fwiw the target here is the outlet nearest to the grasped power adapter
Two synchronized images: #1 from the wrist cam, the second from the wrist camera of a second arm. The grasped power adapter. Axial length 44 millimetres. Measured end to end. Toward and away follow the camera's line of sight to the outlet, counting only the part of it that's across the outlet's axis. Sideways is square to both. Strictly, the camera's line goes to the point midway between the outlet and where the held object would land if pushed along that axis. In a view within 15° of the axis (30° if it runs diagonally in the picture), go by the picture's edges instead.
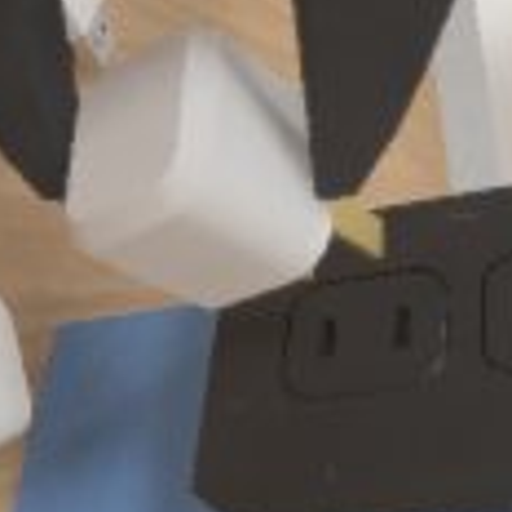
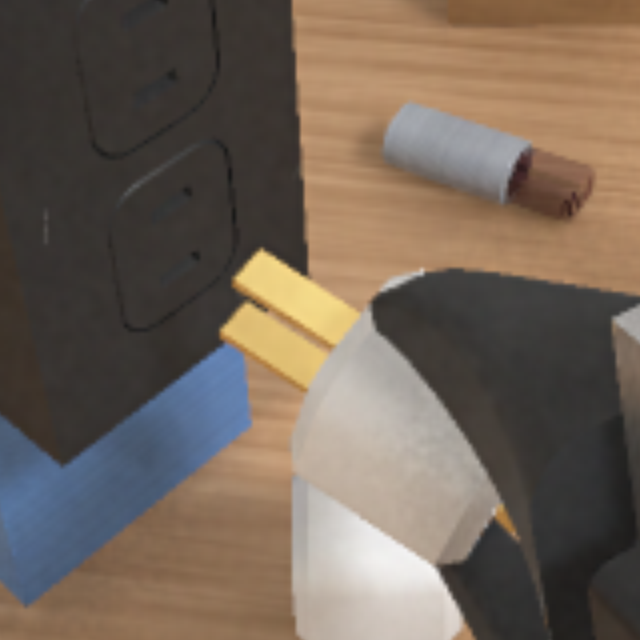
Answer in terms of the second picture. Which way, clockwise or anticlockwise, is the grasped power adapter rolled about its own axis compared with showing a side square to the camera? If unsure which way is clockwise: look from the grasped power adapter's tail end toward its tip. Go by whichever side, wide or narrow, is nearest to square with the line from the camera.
Clockwise

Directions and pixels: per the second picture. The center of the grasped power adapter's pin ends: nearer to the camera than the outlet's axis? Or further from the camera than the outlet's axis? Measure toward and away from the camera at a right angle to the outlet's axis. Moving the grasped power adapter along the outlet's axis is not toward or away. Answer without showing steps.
Nearer

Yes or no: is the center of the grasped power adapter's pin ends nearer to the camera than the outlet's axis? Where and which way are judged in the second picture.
Yes

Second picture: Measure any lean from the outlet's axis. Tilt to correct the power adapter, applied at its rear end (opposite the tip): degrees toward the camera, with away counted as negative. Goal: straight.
20.2°

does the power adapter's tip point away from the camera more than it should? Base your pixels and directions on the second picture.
no

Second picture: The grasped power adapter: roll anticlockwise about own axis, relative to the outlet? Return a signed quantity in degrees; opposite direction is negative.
0.0
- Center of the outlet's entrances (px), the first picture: (363, 332)
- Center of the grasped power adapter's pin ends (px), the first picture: (344, 253)
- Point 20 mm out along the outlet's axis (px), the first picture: (316, 259)
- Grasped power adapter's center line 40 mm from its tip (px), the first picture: (149, 141)
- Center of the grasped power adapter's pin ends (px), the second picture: (237, 292)
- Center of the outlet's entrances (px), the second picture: (175, 237)
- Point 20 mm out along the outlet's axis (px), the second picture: (274, 306)
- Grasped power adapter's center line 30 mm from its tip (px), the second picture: (424, 414)
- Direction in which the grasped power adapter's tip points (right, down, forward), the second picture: [-0.83, -0.52, 0.20]
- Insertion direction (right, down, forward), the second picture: [-0.73, -0.44, 0.52]
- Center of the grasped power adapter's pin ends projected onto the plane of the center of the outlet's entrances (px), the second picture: (156, 235)
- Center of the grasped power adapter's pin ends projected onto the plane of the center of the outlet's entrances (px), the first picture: (380, 313)

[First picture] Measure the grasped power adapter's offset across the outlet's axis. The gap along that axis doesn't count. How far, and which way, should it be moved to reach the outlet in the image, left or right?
4.0 mm left

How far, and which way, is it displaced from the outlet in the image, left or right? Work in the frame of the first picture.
4.0 mm right
